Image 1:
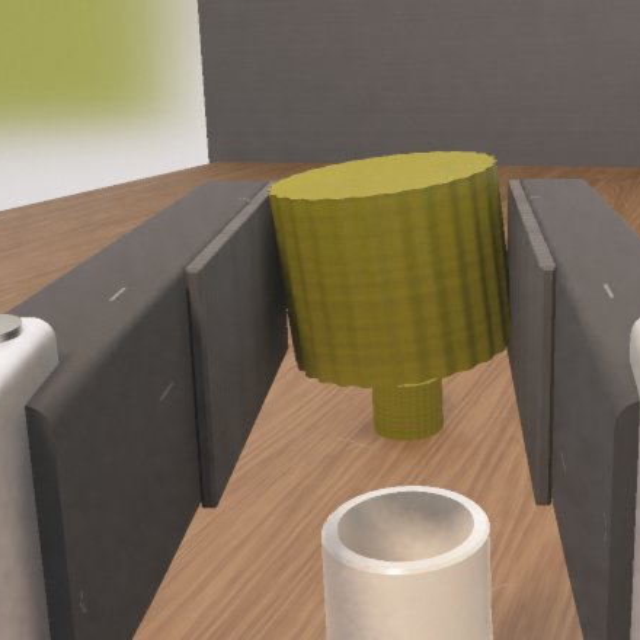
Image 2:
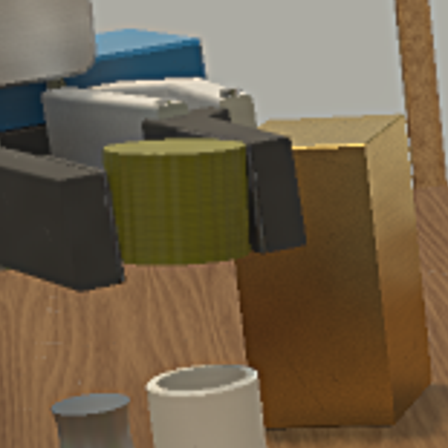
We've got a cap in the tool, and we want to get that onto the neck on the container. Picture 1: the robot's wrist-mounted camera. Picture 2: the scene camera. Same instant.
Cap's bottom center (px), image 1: (405, 341)
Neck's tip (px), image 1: (405, 523)
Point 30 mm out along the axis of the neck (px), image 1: (397, 304)
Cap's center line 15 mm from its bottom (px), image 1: (390, 226)
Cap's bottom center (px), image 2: (179, 255)
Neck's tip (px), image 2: (201, 378)
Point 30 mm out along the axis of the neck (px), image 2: (183, 233)
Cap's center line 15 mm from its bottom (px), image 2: (175, 180)
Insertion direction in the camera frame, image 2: [0.07, 0.95, 0.29]
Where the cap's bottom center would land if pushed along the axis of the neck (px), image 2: (194, 377)
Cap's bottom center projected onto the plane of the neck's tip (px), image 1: (412, 529)

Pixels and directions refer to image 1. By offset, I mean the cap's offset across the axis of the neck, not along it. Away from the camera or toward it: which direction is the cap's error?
Toward the camera.

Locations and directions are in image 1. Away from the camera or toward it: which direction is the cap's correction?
Away from the camera.

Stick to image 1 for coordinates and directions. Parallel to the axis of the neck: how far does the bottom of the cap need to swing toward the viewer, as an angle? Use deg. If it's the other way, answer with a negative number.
+2

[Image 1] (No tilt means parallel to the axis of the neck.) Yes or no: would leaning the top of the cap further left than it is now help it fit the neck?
no

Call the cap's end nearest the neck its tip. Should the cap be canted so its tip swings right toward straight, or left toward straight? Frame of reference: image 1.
Left
